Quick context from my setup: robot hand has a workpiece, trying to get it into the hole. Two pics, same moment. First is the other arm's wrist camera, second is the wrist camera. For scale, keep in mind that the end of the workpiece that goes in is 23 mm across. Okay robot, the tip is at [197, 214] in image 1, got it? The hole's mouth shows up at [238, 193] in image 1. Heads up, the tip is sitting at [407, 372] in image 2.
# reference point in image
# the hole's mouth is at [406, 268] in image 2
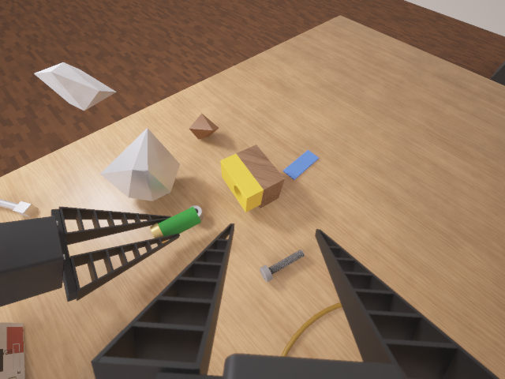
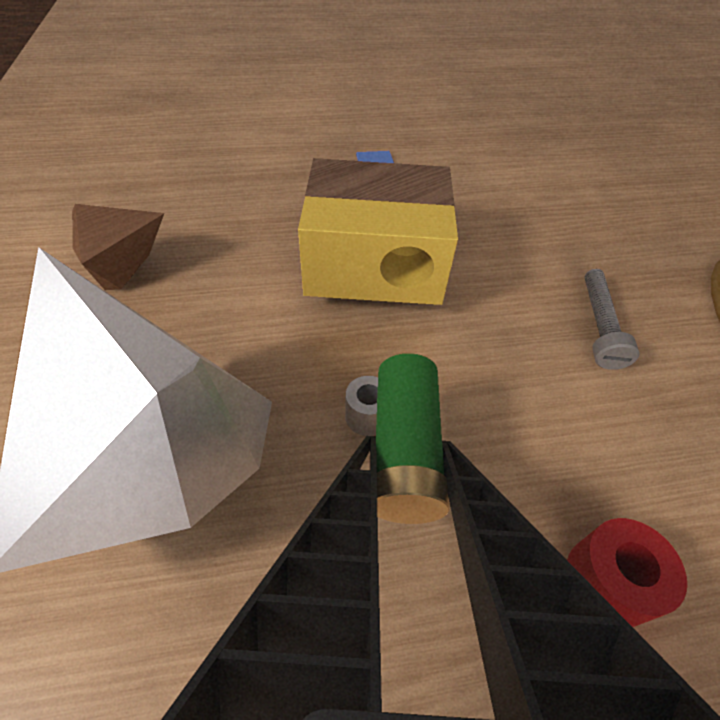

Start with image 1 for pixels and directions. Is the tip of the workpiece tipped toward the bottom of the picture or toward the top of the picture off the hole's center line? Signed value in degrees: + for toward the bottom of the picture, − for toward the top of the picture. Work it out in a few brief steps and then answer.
Tip at [197, 214]
50 mm back along its center line: [158, 233]
If it were straight, that would be at [158, 233]
The difference has a component of 0.0 px toward the bottom of the picture
At about 0.83 px/mm, that's 0.0 / 0.83 = 0.0 mm
Its back end leans asin(0.0 / 50) = 0° that way
So: 0
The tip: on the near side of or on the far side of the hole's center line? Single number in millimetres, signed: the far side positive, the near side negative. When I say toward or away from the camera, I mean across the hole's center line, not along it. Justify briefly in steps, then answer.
Image 1: tip at [197, 214], hole at [238, 193]
Image 2: tip at [407, 372], hole at [406, 268]
Let g be the gap along the axis, d the offset away from image 1's camera, and s the offset downward in image 1
s ≈ 0.0 mm
In image 1 it looks 58.9 mm out along the axis: 0.96 g + 0.26 d = 58.9
In image 2 it looks -0.1 mm across the axis (right is positive): -0.56 d + 0.83 s = -0.1
Solving: g = 61.3 mm, d = 0.2 mm
So: +0.2
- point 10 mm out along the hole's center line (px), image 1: [232, 196]
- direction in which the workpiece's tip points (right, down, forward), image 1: [0.84, -0.43, 0.33]
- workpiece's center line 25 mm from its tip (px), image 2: [408, 428]
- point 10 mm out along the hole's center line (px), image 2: [407, 282]
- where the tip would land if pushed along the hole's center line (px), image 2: [406, 268]
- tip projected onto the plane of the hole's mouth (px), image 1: [238, 193]
